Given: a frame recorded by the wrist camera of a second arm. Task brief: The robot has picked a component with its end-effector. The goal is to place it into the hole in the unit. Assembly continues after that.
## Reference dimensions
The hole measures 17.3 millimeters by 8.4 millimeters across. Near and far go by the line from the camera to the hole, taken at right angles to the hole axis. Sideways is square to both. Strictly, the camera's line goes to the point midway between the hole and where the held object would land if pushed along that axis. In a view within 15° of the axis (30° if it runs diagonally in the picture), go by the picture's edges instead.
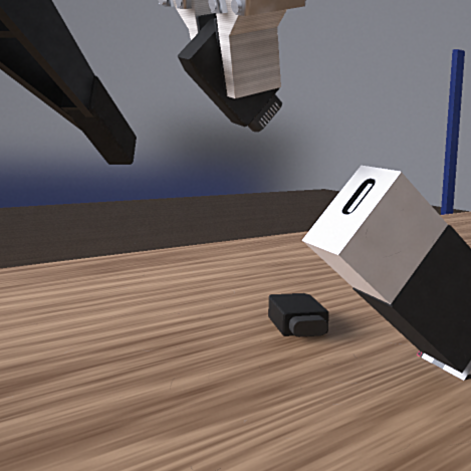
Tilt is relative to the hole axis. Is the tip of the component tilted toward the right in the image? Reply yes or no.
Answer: no
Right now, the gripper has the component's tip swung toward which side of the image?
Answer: Left
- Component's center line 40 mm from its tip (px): (204, 43)
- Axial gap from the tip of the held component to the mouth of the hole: 3.35 cm
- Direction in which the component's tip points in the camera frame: [0.49, 0.57, 0.66]
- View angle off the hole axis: 61 degrees
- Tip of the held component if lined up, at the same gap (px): (300, 136)
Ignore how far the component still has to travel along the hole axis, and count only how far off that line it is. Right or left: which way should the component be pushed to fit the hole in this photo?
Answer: It should be pushed to the right.
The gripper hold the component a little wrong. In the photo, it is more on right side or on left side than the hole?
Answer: Left side
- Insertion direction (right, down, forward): [0.61, 0.62, 0.49]
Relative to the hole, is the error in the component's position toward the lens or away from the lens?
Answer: Away from the lens
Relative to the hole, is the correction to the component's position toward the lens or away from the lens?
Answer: Toward the lens
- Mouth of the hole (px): (358, 196)
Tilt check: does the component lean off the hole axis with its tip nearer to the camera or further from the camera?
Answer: Further
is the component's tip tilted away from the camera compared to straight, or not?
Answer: yes
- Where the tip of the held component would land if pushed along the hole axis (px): (319, 170)
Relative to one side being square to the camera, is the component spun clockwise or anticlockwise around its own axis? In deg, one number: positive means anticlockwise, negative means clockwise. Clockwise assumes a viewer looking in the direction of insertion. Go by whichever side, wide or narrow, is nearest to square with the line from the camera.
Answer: 18
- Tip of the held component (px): (267, 116)
